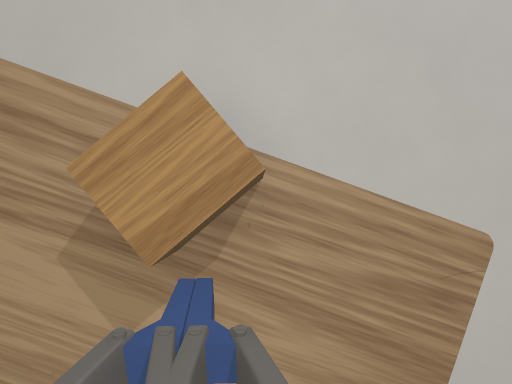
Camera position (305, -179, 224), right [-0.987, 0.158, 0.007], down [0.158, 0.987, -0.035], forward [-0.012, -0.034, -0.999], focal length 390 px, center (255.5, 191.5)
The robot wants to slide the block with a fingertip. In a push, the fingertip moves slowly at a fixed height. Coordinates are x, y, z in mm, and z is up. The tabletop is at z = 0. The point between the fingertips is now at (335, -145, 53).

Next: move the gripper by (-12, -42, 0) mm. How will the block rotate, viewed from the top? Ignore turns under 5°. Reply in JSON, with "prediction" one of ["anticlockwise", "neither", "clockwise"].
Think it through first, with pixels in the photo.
The push goes from (196, 294) to (209, 195).
In the photo, it goes mostly up.
The center of mass is at (178, 174). Projected to the push's height, it's at (168, 169).
The push's line passes right of the center of mass.
Pushing up, right of the center of mass, turns it counterclockwise.
Answer: {"prediction": "anticlockwise"}

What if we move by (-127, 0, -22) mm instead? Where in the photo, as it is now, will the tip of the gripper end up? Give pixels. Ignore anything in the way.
(457, 243)

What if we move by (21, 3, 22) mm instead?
(133, 326)
